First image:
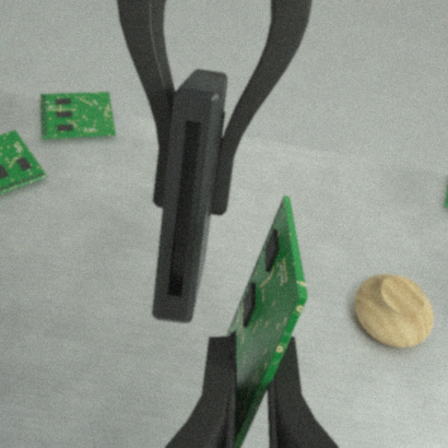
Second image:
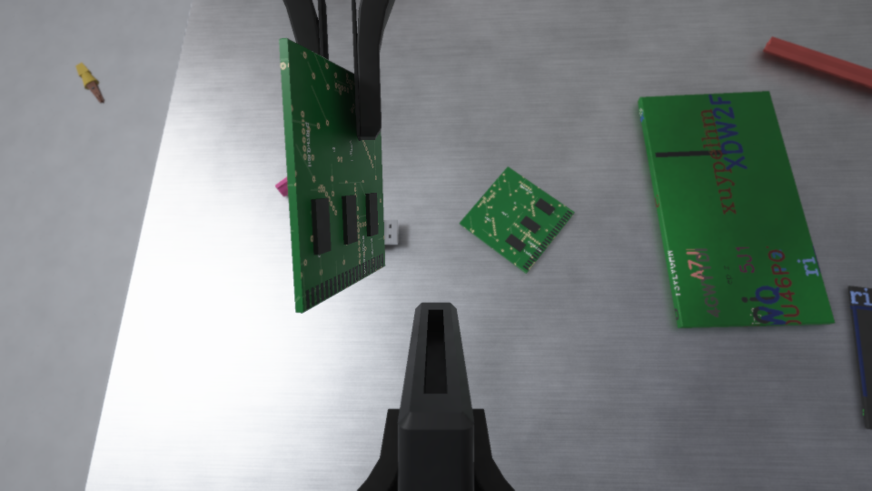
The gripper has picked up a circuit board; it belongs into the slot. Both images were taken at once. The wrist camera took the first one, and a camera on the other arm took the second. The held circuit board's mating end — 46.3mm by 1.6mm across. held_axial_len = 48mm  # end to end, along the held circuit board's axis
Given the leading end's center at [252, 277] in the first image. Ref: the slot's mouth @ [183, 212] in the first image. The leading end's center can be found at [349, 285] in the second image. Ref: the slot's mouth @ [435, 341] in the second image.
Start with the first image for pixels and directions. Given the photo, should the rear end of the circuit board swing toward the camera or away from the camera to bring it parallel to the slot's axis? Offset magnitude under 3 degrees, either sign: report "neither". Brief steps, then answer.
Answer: Leading end at [252, 277]
30 mm back along its center line: [252, 349]
If it were straight, that would be at [250, 349]
The difference has a component of 0.1 px toward the camera
At about 4.41 px/mm, that's 0.1 / 4.41 = 0.0 mm
Its rear end leans asin(0.0 / 30) = 0° that way
So: neither

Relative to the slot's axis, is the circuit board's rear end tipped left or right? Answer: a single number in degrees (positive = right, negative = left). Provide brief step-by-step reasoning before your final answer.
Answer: Leading end at [252, 277]
30 mm back along its center line: [252, 349]
If it were straight, that would be at [250, 349]
The difference has a component of 2.4 px right
At about 5.01 px/mm, that's 2.4 / 5.01 = 0.5 mm
Its rear end leans asin(0.5 / 30) = 1° that way, so its leading end points left
So: +1

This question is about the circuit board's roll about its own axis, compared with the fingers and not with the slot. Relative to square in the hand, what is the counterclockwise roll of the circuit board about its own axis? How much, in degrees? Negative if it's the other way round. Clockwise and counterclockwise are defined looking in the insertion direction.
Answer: -20

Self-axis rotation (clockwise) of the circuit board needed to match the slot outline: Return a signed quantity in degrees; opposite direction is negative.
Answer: -13

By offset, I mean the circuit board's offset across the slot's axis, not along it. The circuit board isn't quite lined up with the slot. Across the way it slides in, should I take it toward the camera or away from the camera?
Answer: toward

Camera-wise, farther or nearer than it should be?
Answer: Farther

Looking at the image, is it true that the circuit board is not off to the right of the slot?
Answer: No

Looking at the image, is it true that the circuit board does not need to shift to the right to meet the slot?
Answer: Yes
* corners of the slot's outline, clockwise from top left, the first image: [186, 120], [201, 122], [181, 297], [167, 295]
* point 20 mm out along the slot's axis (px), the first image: [171, 244]
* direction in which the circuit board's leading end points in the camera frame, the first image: [-0.02, -0.27, 0.96]
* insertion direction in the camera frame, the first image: [0.00, -0.26, 0.96]
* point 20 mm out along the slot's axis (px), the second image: [435, 246]
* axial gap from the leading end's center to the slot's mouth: 9.5 mm
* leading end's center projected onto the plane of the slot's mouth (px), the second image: [350, 325]
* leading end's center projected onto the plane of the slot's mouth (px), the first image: [253, 260]

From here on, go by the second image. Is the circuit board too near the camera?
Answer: No

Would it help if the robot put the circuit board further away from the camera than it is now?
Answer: No

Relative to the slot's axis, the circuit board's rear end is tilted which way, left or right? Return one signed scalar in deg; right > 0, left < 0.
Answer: -1
